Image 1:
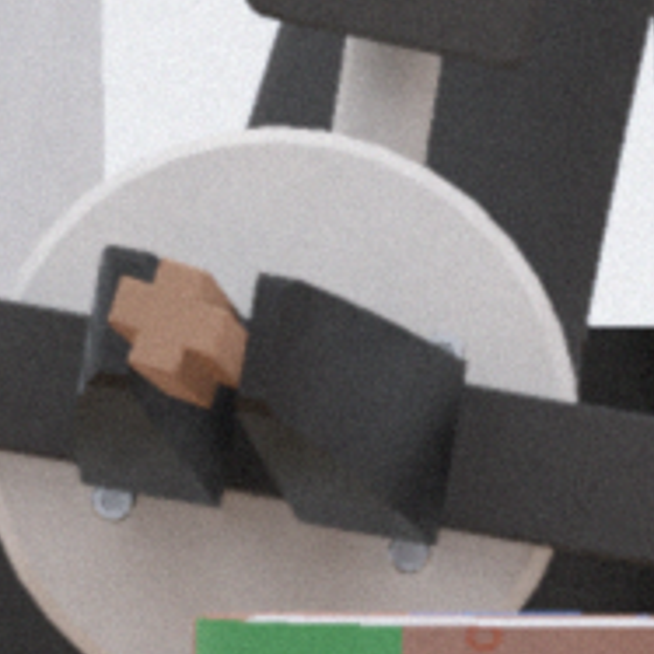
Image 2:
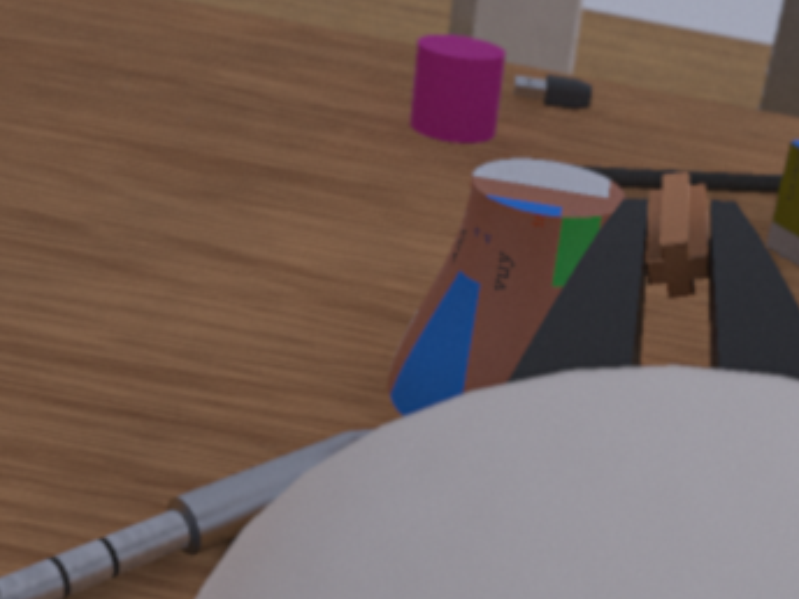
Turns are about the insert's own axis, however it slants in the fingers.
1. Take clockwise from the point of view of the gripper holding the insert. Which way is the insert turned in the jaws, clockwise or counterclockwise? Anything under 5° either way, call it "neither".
Counterclockwise

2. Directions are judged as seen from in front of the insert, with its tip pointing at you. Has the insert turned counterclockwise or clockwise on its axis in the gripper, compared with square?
Clockwise

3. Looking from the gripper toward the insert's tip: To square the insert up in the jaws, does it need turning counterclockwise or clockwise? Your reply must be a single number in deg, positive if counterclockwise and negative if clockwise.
-9

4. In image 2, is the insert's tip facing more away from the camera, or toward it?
Away

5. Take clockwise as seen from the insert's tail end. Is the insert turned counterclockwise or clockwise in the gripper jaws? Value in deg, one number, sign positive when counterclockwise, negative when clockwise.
9
